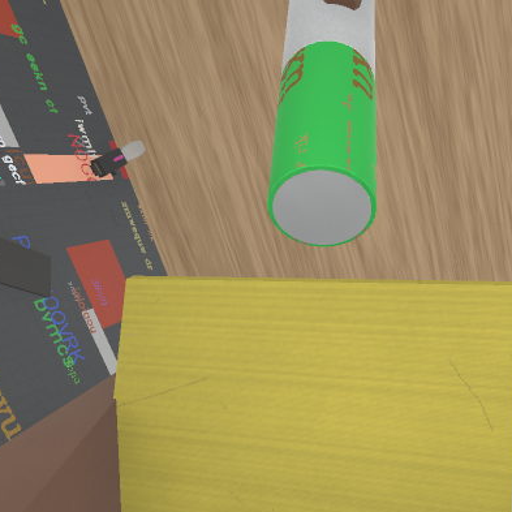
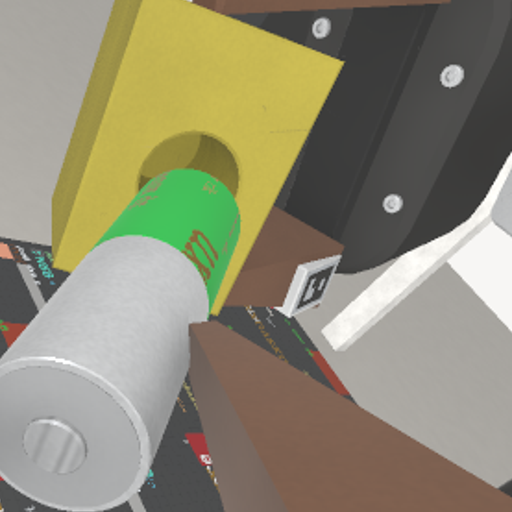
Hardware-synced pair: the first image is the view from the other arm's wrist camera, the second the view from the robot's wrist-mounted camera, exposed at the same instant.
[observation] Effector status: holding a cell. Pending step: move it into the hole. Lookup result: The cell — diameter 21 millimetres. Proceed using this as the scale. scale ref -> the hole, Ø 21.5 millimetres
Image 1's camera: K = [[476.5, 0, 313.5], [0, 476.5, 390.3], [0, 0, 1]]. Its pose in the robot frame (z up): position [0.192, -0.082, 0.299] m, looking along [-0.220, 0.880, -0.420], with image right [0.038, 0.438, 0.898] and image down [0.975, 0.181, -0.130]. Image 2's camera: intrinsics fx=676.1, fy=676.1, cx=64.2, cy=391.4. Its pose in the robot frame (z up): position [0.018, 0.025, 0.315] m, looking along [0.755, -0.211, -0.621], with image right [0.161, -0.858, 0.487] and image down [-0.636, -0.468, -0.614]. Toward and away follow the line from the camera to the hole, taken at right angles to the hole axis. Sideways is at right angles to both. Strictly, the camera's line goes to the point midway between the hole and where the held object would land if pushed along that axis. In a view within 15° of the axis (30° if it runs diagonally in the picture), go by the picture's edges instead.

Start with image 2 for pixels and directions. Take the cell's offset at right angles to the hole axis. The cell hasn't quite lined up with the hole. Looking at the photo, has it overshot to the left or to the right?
It has overshot to the left.
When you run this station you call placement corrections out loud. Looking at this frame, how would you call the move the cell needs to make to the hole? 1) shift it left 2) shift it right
2
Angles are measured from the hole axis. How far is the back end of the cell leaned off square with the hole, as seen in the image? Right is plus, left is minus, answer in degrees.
-18.1°
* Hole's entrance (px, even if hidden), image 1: (320, 308)
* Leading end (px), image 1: (321, 211)
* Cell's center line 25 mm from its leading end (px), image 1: (326, 121)
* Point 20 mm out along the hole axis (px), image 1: (329, 200)
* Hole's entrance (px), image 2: (189, 187)
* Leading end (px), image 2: (184, 224)
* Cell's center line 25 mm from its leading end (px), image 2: (153, 277)
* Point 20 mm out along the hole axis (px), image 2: (207, 218)
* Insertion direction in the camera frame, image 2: [-0.02, -0.55, 0.83]
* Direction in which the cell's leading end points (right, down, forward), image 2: [0.34, -0.53, 0.78]
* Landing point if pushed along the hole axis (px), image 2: (168, 192)
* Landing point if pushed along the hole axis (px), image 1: (312, 312)
